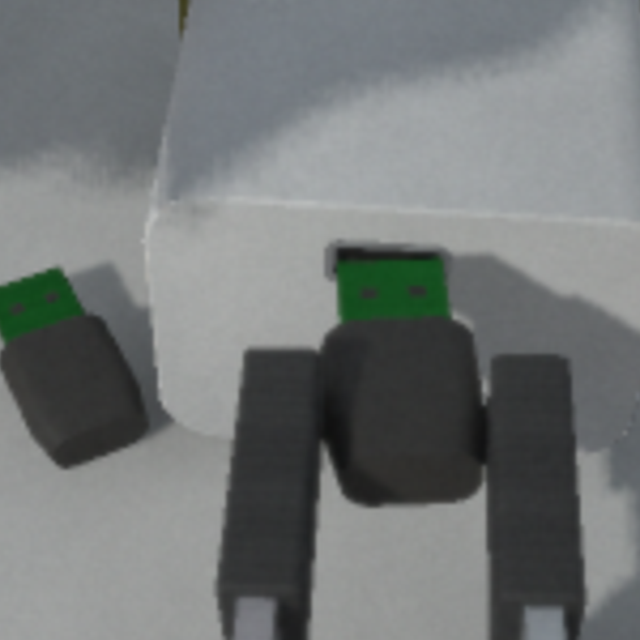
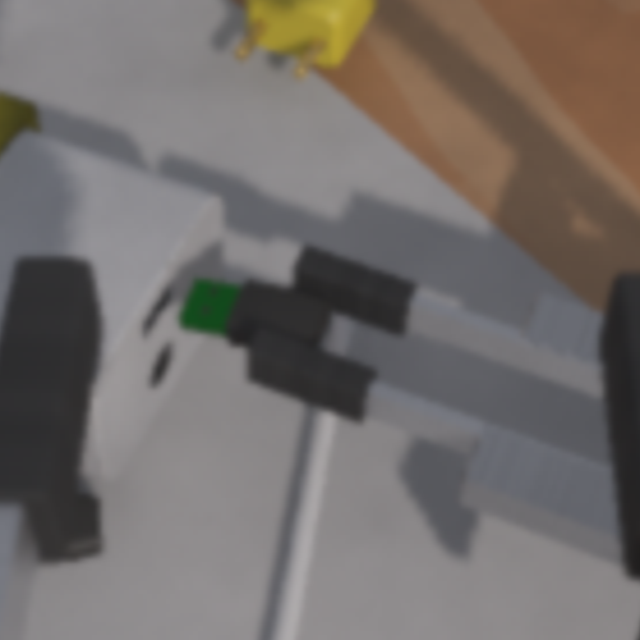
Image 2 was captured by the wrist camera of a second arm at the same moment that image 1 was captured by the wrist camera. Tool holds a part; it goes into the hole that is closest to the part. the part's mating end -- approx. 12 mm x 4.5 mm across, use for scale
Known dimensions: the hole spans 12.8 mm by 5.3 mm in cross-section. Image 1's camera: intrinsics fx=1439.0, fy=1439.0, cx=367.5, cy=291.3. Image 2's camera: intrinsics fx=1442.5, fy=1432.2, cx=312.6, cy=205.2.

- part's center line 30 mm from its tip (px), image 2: [314, 325]
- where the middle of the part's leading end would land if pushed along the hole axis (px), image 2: [156, 291]
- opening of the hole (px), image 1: [387, 264]
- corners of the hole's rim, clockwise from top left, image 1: [334, 246], [441, 252], [438, 282], [333, 276]
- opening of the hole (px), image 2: [157, 310]
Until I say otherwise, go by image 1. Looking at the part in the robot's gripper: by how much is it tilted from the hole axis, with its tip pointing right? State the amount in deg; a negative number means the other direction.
-5.3
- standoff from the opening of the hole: 7.9 mm
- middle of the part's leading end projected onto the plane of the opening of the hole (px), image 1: [391, 225]
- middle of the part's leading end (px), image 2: [187, 303]
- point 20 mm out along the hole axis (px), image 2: [236, 339]
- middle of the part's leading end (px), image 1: [389, 275]
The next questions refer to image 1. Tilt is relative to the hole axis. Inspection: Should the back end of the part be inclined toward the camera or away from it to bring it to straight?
The back end should be inclined 8.9° away from the camera.
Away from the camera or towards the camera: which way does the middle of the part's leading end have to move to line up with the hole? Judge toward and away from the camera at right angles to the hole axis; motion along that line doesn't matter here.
away
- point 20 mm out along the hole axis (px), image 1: [381, 396]
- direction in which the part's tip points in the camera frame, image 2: [-0.94, -0.15, 0.30]
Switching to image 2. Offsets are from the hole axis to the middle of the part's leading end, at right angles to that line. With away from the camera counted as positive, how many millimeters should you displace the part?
5.6 mm
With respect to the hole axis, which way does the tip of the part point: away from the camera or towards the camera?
away
